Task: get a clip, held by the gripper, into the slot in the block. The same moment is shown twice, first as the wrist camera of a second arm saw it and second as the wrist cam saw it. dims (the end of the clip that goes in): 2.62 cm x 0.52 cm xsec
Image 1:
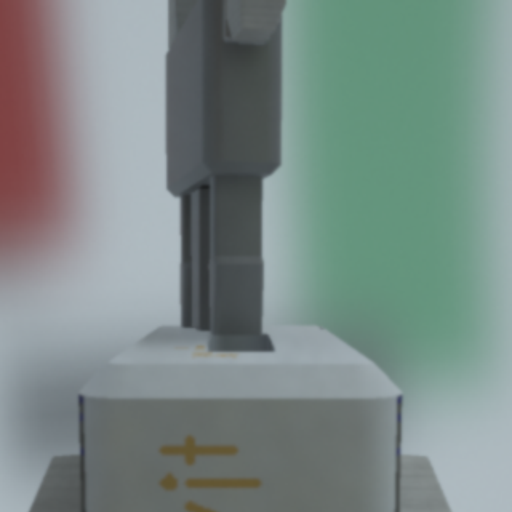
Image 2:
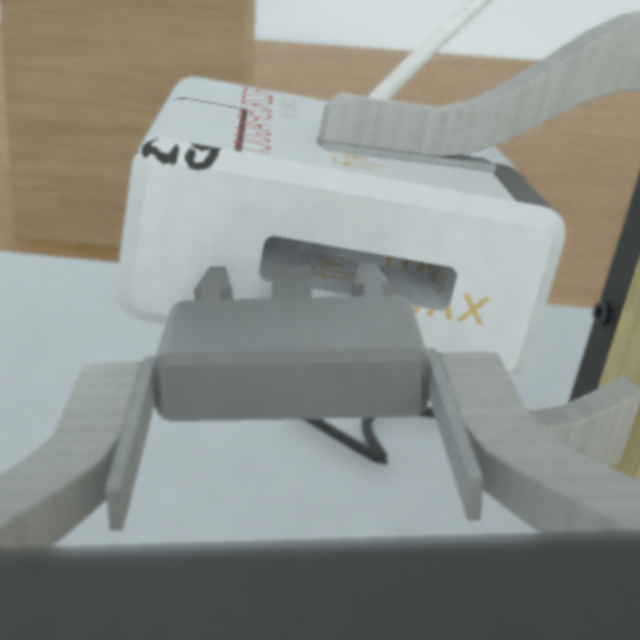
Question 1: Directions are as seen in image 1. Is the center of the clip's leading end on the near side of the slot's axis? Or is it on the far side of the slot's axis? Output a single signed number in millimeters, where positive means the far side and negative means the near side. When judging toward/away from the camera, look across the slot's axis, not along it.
8.9
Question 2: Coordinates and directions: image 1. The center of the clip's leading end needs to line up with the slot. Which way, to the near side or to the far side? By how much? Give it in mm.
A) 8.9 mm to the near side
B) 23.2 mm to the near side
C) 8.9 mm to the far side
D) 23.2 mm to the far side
A
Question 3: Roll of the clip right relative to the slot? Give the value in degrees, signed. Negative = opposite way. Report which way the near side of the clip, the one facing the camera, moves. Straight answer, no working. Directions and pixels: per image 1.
12
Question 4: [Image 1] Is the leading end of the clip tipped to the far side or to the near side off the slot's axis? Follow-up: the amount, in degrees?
Near side, 1°
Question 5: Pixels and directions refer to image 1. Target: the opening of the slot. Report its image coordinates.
[240, 341]
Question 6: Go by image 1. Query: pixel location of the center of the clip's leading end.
[217, 330]
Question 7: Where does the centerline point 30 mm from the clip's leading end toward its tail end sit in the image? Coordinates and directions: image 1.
[217, 63]
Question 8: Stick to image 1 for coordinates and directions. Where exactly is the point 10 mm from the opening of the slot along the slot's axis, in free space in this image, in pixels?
[240, 247]
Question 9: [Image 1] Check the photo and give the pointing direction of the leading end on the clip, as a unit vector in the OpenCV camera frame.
[0.00, 0.99, 0.11]
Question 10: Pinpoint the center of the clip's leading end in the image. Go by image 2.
[292, 282]
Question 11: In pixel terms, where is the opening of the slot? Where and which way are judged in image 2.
[358, 273]
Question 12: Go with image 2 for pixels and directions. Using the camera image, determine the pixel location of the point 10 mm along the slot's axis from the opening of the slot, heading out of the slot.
[363, 299]
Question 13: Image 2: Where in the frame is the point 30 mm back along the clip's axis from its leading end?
[291, 371]
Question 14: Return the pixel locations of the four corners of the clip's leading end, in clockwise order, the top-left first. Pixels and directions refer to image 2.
[207, 266], [376, 262], [376, 297], [209, 301]
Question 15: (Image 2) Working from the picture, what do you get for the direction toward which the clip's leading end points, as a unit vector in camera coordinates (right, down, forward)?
[0.01, -0.34, 0.94]
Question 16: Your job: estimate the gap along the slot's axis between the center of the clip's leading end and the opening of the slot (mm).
0.7 mm
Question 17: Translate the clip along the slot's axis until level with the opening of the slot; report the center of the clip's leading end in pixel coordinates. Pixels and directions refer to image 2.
[292, 280]
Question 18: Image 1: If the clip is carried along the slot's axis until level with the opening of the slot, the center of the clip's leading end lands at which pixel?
[217, 336]
